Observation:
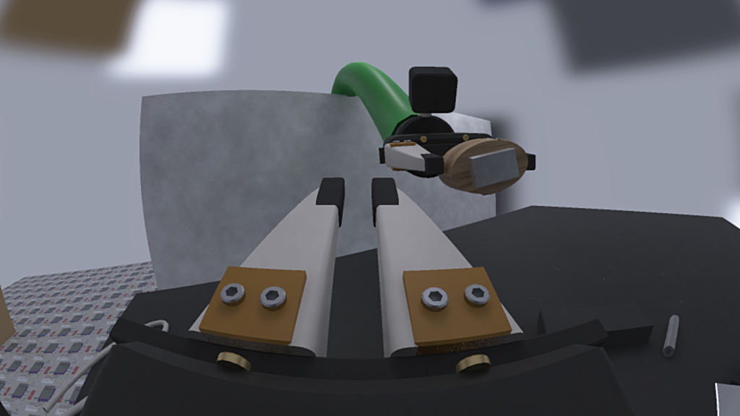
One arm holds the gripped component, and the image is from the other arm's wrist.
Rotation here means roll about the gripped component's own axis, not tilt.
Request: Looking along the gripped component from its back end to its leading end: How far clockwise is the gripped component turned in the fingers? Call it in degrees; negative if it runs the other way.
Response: 11
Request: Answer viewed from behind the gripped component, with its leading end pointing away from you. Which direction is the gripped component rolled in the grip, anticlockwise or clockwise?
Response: clockwise
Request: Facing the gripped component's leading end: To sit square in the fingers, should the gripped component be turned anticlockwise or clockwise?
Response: clockwise
